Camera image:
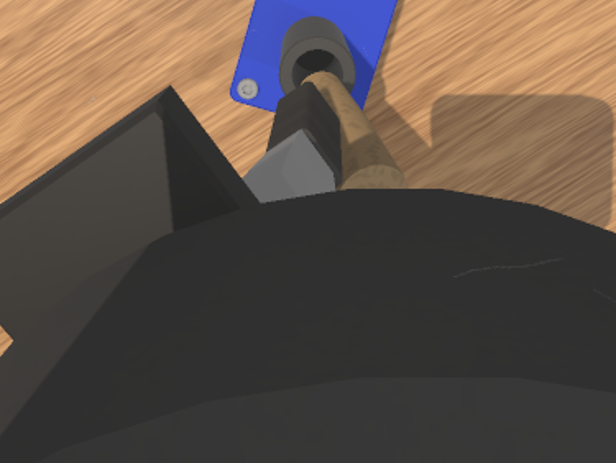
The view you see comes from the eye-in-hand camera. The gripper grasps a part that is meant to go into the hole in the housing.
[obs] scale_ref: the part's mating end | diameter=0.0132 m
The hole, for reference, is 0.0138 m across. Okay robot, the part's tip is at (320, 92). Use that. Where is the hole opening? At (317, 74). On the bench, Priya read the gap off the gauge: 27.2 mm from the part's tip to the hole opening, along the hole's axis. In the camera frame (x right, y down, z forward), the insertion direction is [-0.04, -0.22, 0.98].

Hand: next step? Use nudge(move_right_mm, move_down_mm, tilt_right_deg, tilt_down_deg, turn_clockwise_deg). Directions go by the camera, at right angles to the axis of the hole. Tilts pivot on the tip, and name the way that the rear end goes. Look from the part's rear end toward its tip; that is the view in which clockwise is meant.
nudge(0.0, 0.8, -12, -15, 0)
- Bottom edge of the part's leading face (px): (318, 112)
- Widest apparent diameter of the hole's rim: 52 px
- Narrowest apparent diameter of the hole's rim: 50 px
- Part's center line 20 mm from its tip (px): (341, 133)
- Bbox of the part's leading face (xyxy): [297, 71, 342, 112]
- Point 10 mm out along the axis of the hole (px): (318, 81)
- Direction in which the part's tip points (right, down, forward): [-0.24, -0.46, 0.86]
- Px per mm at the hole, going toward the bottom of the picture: 3.7
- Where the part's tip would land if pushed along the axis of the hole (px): (317, 72)
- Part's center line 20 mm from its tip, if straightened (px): (322, 111)
